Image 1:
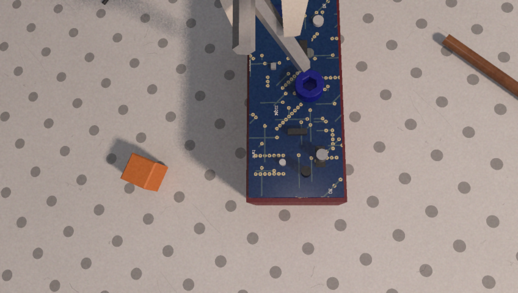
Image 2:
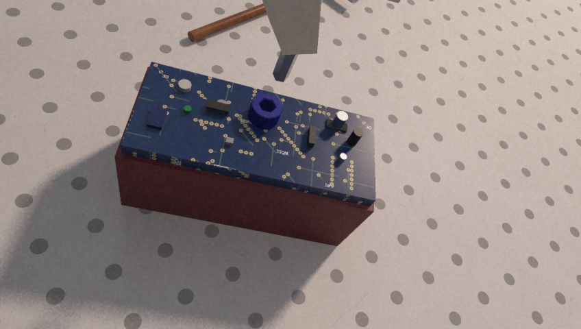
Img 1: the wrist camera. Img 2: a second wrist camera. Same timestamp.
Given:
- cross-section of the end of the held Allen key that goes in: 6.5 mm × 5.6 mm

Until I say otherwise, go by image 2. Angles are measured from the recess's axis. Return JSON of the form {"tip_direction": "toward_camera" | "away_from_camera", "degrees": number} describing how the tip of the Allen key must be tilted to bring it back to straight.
{"tip_direction": "toward_camera", "degrees": 17}
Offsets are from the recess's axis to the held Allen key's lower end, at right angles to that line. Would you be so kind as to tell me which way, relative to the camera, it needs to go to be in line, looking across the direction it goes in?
Away from the camera
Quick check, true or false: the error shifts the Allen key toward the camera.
True
